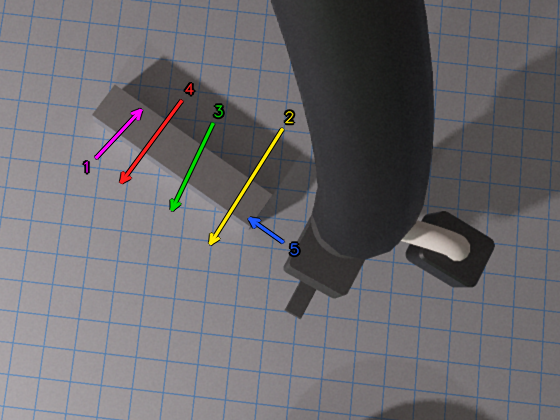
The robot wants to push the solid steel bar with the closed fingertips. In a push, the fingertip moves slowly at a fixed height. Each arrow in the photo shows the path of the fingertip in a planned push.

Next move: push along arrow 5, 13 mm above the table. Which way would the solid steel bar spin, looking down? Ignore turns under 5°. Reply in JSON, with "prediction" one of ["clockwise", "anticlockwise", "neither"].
{"prediction": "neither"}
